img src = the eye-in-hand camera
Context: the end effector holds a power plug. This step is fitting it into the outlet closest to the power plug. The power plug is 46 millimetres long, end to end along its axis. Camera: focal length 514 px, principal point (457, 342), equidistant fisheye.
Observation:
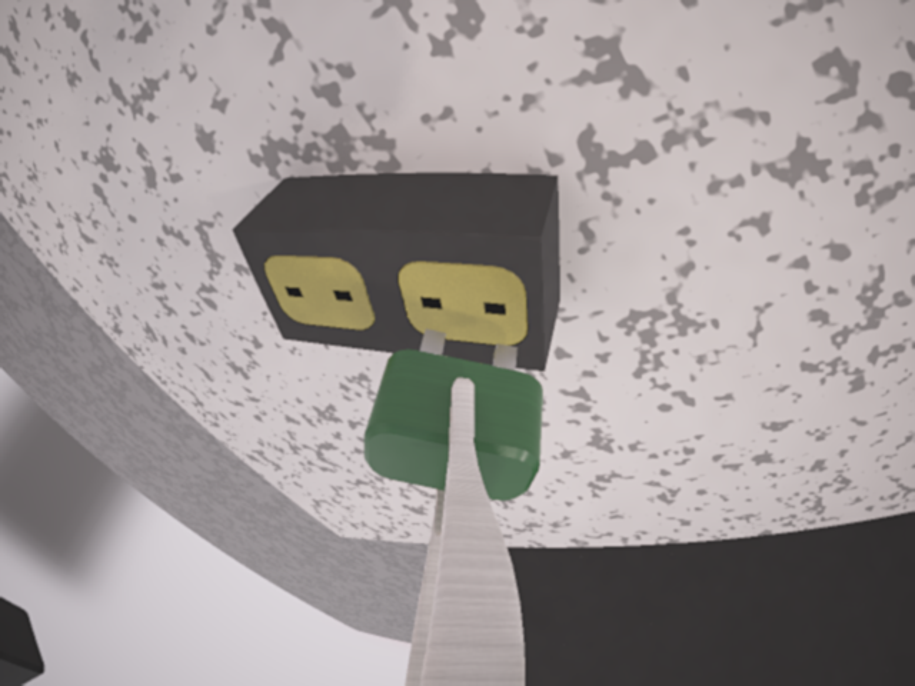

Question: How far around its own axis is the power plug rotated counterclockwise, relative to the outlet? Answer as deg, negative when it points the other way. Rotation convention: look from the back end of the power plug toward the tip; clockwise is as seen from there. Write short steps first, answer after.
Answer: Across its tip, its midline runs from (425, 332) to (515, 350)
Matched to the outlet, that would run from (425, 341) to (516, 341)
So it's rolled about 16° clockwise
Final answer: -16

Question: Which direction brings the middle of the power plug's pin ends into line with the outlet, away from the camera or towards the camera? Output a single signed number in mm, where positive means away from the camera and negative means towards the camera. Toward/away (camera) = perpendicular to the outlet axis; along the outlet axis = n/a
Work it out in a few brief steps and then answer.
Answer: Tip at (470, 341), outlet at (462, 305)
Gap along the axis ≈ 15.7 mm
Pushed straight in, it lands at (483, 307)
Its miss has a component of 5.7 px towards the camera
Scale that way ≈ 2.16 px/mm
Offset = 5.7 / 2.16 = 2.6 mm
Final answer: 2.6

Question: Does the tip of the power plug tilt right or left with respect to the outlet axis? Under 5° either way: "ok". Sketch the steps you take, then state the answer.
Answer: Tip at (470, 341)
10 mm back along its center line: (466, 365)
If it were straight, that would be at (461, 365)
The difference has a component of 4.3 px right
At about 3.42 px/mm, that's 4.3 / 3.42 = 1.3 mm
Its back end leans asin(1.3 / 10) = 7° that way, so its tip points left
Final answer: Left

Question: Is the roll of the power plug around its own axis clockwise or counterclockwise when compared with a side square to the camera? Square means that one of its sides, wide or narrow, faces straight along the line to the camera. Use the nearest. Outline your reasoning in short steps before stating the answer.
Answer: Across its tip, its midline runs from (425, 332) to (515, 350)
Square to the camera, that would run from (425, 333) to (516, 349)
So it's rolled about 2° clockwise
Final answer: Clockwise

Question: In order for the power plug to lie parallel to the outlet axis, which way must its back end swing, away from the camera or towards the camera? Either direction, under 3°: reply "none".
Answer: Away

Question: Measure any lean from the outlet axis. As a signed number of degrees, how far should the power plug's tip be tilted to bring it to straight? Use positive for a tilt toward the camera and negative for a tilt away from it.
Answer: +5°
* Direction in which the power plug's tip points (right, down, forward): [0.14, -0.69, 0.71]
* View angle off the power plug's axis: 45°
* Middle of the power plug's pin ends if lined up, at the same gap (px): (448, 339)
